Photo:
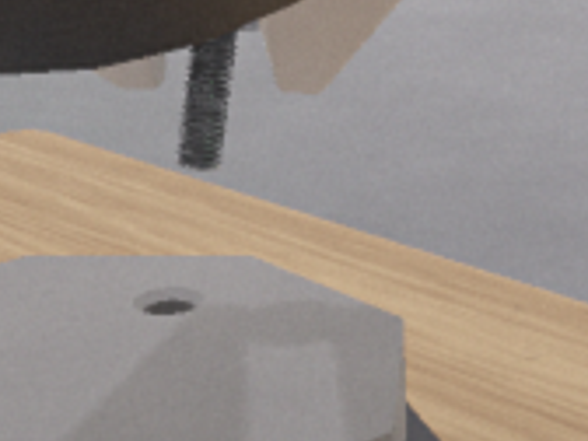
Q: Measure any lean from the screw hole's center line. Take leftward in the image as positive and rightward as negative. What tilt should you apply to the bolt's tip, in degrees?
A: -11°
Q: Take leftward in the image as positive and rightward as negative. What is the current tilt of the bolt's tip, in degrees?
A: 11°
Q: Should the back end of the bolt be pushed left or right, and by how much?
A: Left, 11°
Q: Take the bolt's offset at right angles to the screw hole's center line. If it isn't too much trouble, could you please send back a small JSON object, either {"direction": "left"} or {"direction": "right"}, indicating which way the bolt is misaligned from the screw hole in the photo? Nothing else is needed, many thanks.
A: {"direction": "right"}
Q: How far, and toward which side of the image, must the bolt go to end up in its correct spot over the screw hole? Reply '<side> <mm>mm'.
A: left 5.0mm
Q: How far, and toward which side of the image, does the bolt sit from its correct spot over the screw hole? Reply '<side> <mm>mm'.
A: right 5.0mm
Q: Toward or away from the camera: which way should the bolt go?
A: Away from the camera
